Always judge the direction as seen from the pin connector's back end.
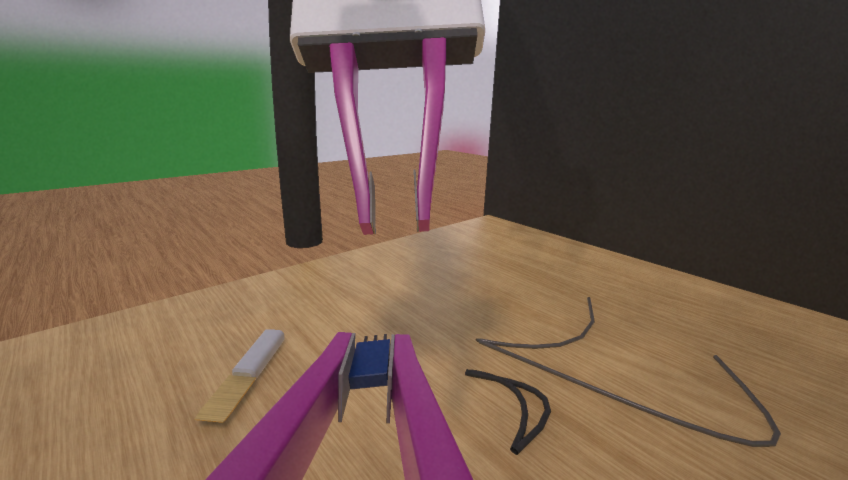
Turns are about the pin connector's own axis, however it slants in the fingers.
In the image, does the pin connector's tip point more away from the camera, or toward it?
away
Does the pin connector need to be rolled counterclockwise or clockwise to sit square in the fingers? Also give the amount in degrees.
clockwise, 9 degrees
